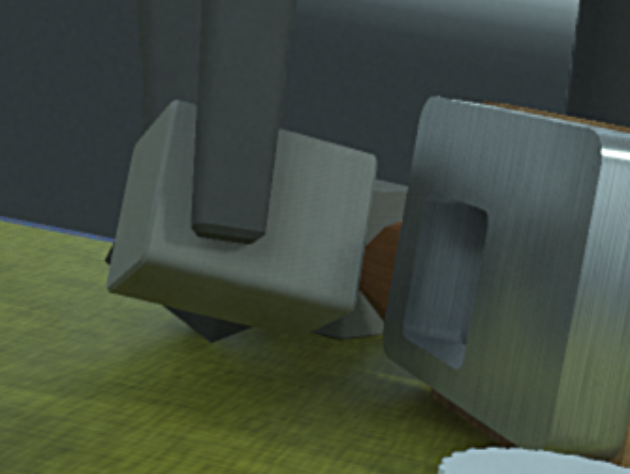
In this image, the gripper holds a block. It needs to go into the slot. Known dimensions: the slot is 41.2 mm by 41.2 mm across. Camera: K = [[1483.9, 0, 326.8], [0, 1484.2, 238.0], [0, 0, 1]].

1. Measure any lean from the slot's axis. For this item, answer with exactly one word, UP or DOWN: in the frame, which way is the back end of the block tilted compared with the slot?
UP
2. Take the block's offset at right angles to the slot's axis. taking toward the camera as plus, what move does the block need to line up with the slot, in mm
-7.8 mm
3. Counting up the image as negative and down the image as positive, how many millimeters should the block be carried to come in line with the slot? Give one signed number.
+3.8 mm
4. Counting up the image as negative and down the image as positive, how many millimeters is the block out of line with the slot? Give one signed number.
-3.8 mm
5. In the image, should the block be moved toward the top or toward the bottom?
Bottom
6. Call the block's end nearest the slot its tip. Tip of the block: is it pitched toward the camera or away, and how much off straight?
Toward, 2°
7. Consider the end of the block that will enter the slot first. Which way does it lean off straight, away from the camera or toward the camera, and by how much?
Toward the camera, 2°
